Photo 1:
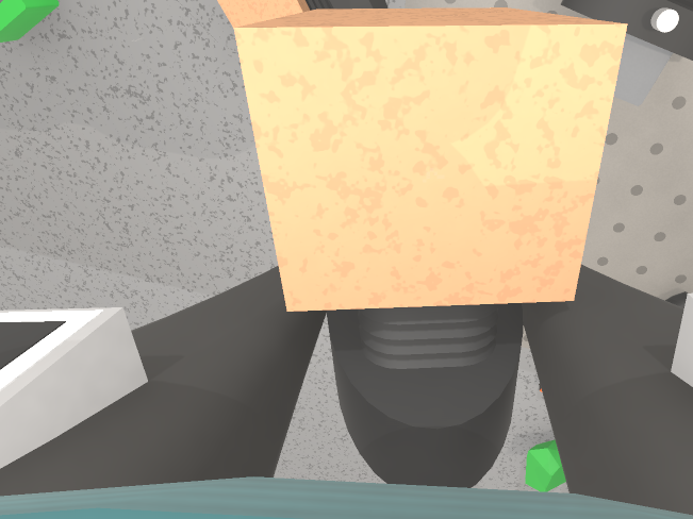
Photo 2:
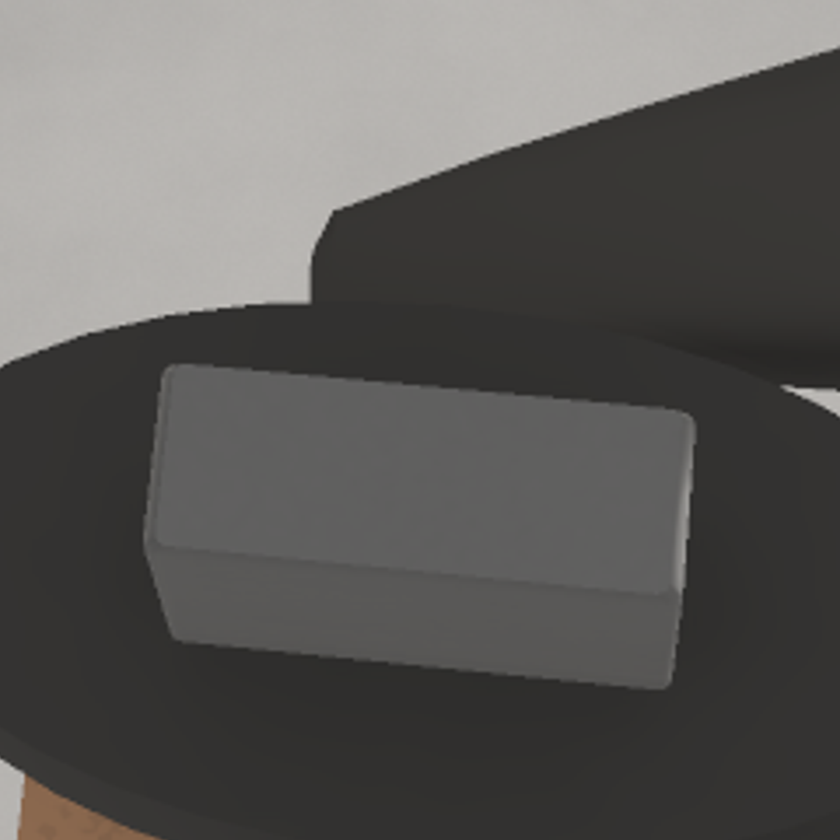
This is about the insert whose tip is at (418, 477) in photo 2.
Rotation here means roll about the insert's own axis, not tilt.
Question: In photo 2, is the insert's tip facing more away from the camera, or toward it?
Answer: toward
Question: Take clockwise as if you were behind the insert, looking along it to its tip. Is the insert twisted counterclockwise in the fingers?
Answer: yes
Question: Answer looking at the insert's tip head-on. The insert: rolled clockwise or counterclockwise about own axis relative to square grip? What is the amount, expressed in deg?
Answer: clockwise, 4 degrees
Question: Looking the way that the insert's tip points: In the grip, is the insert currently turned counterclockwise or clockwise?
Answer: counterclockwise
